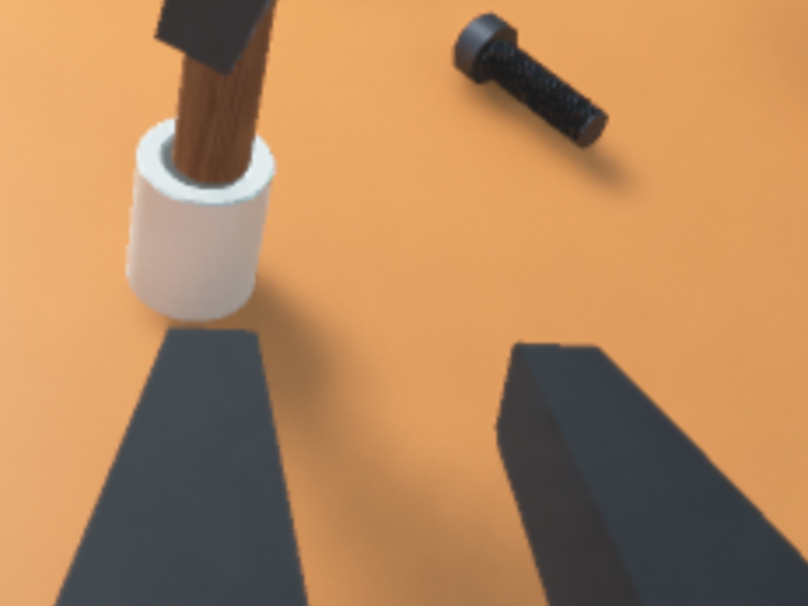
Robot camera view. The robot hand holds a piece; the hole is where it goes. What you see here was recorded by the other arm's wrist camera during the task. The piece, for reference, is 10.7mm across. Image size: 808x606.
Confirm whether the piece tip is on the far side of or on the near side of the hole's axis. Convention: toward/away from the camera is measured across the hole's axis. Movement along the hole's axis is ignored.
near side
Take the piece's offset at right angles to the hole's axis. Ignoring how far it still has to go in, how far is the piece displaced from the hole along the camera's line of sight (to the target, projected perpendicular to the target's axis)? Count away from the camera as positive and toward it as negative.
-8.2 mm
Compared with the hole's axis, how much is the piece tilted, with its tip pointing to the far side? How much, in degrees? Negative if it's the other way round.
0
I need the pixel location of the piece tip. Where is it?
(211, 158)
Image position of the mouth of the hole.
(206, 157)
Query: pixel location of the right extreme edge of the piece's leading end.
(250, 163)
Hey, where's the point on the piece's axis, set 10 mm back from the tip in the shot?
(219, 100)
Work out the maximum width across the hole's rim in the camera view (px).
87
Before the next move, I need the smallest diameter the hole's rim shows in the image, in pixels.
56
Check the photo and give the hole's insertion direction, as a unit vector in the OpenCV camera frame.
[-0.06, 0.64, 0.76]
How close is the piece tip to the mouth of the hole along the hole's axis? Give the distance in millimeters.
7.1 mm
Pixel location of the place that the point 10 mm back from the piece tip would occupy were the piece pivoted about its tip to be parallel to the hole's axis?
(219, 100)
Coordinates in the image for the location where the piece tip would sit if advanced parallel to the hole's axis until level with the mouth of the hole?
(206, 196)
